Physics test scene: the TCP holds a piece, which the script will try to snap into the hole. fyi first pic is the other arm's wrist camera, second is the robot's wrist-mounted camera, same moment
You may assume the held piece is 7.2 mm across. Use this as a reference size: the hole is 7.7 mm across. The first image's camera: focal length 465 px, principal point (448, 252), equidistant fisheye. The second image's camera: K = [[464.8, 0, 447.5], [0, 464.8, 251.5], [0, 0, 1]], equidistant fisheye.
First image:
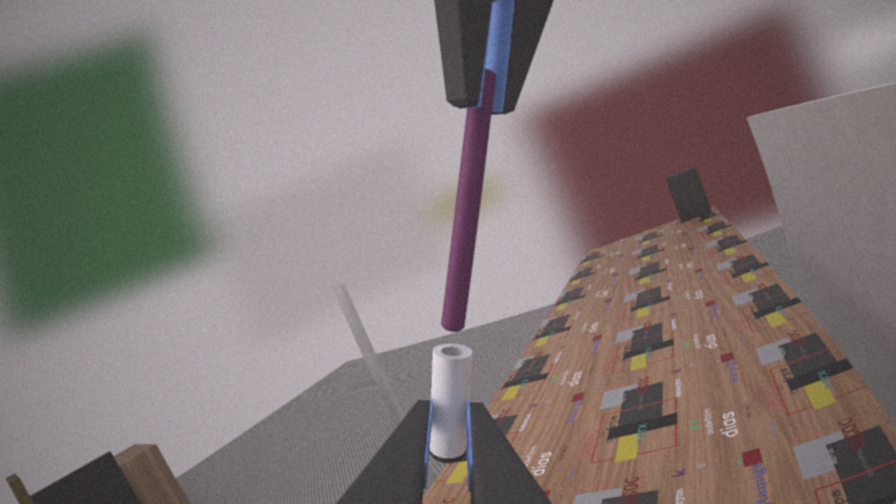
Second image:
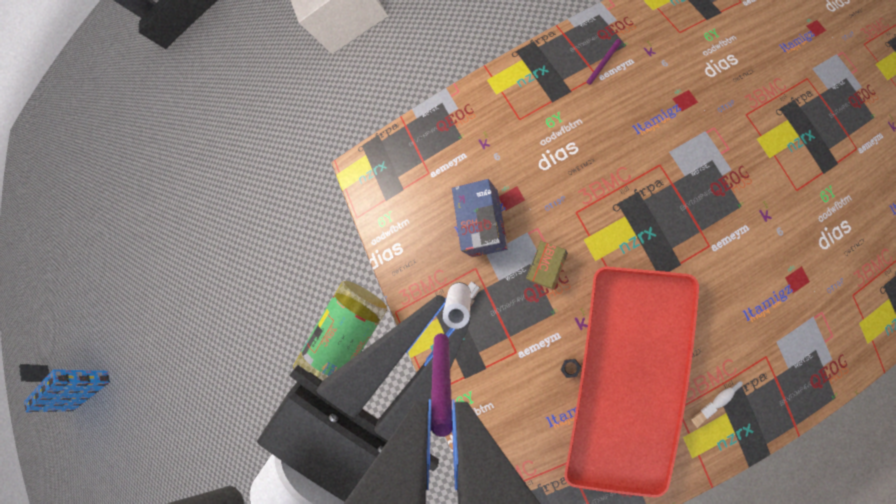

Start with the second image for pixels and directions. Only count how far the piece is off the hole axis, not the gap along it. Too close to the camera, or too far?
Too far.
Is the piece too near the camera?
No
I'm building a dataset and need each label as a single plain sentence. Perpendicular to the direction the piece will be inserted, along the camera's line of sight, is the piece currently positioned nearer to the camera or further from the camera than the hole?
It is positioned further from the camera.
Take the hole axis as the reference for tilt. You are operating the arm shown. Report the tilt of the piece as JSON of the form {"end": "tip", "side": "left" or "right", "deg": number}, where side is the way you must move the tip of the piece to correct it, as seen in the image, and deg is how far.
{"end": "tip", "side": "right", "deg": 5}
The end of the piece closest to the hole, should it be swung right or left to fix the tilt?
It should be swung right.
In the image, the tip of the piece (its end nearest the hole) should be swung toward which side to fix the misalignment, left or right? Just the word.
right
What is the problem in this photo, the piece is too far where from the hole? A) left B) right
A
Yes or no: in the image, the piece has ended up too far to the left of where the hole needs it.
Yes
